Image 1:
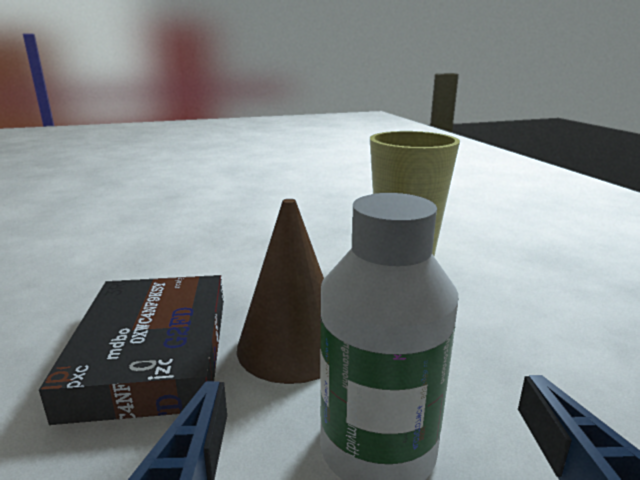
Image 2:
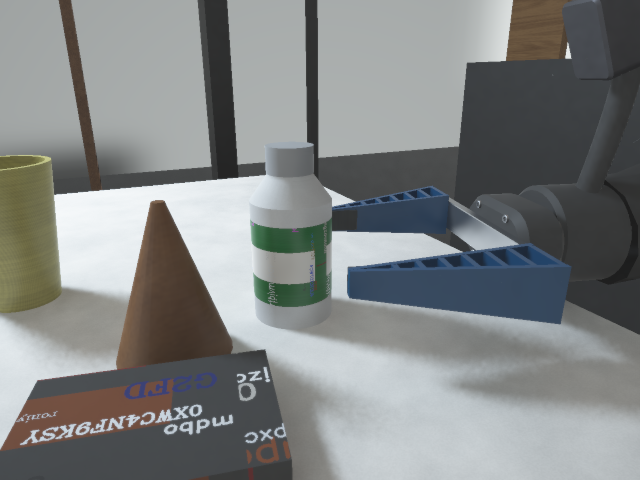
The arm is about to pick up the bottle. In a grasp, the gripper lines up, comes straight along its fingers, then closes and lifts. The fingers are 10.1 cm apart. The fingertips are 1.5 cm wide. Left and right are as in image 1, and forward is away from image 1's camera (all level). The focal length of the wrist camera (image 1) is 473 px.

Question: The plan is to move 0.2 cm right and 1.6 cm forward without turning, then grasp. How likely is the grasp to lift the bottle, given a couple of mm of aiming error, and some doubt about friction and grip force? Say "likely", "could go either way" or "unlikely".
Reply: likely

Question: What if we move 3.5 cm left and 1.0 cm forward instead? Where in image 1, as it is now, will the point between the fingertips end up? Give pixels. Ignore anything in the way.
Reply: [275, 375]
